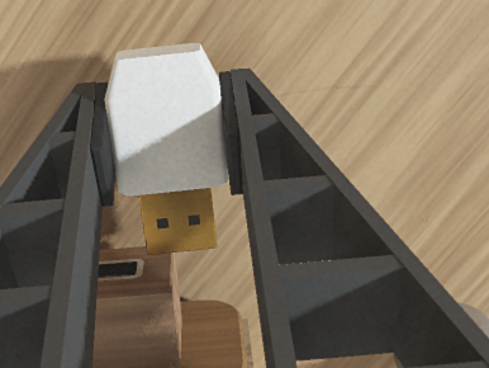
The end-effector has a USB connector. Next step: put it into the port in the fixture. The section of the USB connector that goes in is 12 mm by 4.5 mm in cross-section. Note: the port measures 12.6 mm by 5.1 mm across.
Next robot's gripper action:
Shift the USB connector 14.4 mm to the left. Then push it straight in.
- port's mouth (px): (100, 271)
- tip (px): (182, 246)
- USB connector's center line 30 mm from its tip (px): (161, 76)
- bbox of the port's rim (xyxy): [61, 261, 137, 281]
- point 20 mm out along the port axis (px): (84, 161)
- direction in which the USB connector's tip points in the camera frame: [0.10, 0.93, 0.35]
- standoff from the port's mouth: 2.5 mm
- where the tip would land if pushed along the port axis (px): (183, 259)
